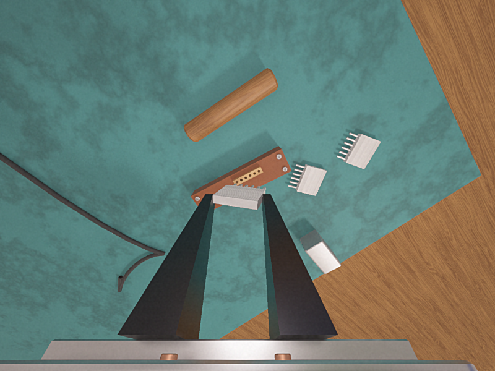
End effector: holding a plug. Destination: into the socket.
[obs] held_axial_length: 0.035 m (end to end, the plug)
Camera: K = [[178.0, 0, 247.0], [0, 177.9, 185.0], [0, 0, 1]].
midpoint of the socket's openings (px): [247, 176]
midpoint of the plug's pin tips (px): [249, 186]
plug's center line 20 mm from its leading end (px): [241, 194]
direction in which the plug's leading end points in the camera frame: [0.31, -0.31, 0.90]
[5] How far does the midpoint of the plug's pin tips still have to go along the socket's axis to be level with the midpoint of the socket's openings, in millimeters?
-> Can't tell exactly at this size: probably 30 to 49 mm. A closer look would help.
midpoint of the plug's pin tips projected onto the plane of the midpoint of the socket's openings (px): [248, 173]
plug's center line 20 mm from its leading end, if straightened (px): [250, 196]
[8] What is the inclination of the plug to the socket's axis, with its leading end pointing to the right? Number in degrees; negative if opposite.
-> +18.8
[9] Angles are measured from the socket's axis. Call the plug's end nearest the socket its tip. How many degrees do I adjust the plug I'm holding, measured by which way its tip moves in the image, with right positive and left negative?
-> -18.8°
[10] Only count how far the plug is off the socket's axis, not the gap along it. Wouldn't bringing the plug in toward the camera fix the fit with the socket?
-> No
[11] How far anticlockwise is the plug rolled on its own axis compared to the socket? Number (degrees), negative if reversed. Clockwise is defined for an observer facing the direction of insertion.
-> -28.2
